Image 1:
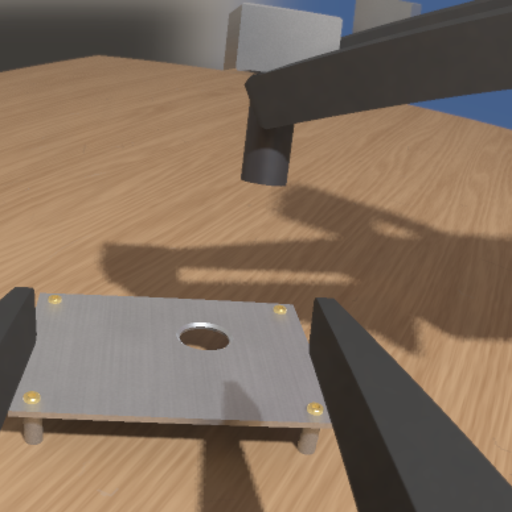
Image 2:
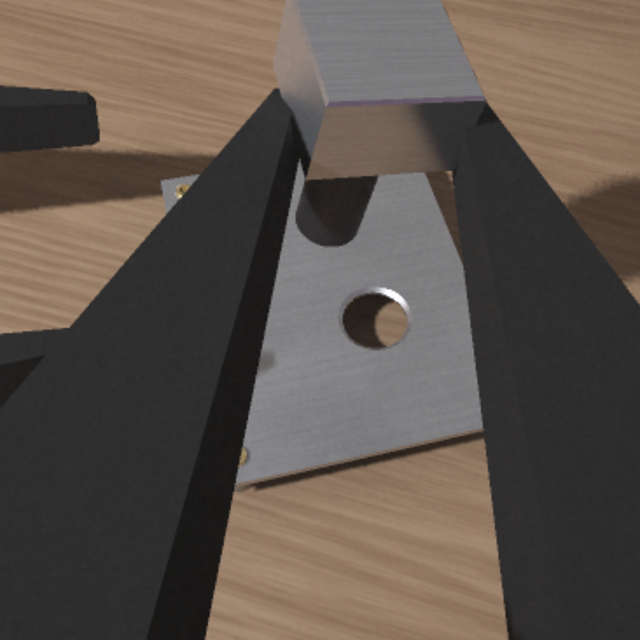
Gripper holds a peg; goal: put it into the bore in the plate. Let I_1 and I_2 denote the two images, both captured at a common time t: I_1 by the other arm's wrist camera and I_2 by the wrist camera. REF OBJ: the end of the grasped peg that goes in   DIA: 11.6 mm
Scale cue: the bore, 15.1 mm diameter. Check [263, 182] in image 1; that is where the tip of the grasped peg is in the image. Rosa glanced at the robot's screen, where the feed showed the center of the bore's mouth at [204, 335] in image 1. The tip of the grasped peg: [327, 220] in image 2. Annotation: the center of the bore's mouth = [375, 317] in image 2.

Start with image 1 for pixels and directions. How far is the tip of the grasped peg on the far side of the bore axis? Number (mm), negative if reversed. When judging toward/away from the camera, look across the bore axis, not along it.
-13.4

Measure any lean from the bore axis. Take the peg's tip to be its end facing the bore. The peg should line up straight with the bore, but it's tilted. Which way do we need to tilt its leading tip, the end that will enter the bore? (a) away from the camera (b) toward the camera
a

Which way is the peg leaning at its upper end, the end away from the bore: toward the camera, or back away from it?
Back away from it
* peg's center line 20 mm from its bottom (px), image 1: [273, 104]
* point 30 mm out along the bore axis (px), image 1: [214, 243]
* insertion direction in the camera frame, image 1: [-0.04, 0.84, 0.54]
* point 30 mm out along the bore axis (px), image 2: [384, 242]
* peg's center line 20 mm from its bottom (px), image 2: [351, 147]
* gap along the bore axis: 53.3 mm
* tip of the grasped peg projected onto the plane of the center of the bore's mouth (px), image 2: [321, 364]
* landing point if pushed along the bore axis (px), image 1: [240, 363]

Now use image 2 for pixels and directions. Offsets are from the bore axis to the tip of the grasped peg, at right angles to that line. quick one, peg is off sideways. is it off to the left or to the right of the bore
to the left

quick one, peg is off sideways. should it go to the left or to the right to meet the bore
to the right
